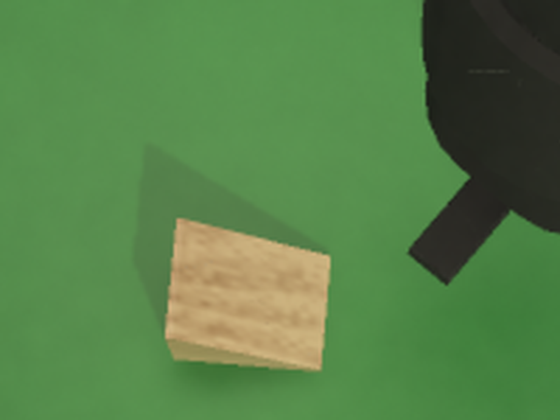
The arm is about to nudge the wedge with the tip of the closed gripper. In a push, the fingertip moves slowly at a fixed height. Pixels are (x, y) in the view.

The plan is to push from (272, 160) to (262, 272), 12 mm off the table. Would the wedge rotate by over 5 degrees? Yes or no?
Yes
